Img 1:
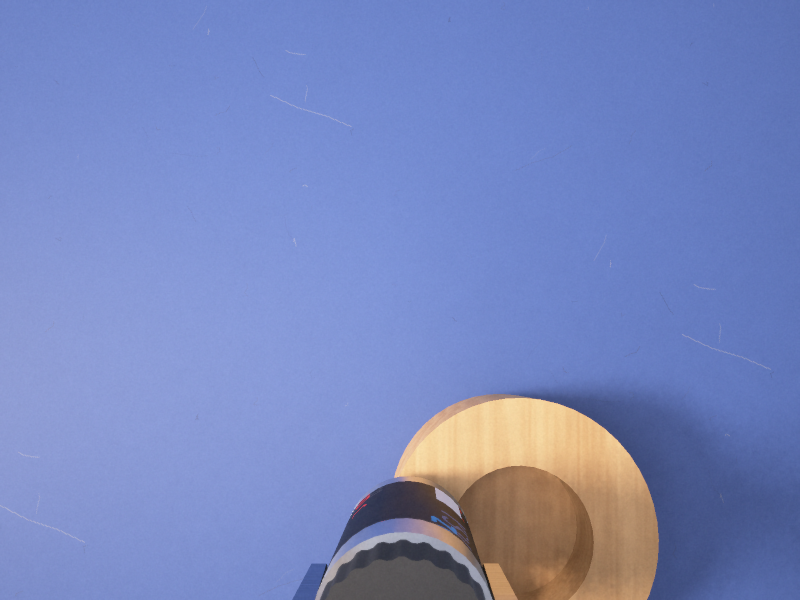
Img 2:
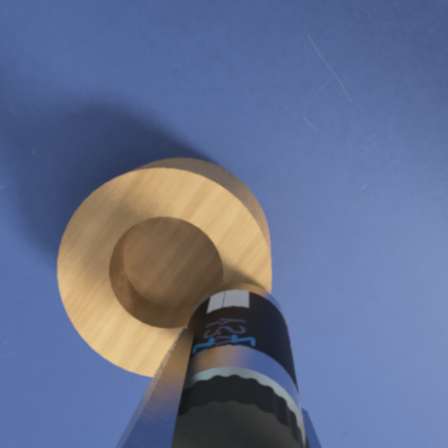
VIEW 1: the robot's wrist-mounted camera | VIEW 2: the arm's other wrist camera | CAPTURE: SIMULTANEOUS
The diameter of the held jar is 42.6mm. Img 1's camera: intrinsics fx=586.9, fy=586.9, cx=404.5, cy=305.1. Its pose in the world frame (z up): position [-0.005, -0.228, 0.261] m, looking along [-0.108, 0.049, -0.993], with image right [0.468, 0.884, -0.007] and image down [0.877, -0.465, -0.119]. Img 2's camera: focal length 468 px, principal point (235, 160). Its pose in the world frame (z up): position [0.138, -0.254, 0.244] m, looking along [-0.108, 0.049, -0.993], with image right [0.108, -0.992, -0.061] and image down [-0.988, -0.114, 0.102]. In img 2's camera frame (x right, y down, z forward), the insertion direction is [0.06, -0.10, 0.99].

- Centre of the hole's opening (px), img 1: (521, 540)
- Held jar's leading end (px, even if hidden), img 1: (408, 538)
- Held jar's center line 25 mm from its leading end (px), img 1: (406, 562)
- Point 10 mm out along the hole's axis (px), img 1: (526, 548)
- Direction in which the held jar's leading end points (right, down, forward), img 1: [0.02, 0.10, 1.00]
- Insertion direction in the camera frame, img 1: [0.01, 0.12, 0.99]
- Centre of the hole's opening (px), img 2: (165, 273)
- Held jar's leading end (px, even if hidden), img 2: (238, 328)
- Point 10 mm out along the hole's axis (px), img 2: (160, 281)
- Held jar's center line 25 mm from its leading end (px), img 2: (236, 357)
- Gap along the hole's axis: 2.4 mm
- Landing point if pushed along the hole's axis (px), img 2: (238, 325)
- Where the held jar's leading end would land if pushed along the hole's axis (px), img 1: (408, 536)
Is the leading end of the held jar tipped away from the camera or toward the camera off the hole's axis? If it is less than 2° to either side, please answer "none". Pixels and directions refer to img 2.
none
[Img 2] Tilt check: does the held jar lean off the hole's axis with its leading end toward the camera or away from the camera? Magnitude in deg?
1° away
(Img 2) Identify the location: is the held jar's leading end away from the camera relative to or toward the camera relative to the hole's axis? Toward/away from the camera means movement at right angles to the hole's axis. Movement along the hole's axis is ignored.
Away
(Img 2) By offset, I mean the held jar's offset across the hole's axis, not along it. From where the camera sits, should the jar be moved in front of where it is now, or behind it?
in front
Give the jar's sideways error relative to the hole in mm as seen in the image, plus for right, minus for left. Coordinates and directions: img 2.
+37.5 mm
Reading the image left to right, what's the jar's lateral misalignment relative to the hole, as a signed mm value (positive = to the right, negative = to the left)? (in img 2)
+37.5 mm
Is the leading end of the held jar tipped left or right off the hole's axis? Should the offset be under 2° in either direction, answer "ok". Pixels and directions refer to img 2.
ok
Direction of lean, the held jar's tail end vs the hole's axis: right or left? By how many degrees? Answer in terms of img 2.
1° right
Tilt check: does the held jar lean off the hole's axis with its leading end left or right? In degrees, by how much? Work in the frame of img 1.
1° right
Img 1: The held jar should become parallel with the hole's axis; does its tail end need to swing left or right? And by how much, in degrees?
1° right
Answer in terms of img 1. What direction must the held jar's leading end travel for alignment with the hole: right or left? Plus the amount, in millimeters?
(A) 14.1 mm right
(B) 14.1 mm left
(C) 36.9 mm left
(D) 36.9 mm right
D
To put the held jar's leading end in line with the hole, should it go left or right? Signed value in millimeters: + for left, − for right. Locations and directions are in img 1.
-36.9
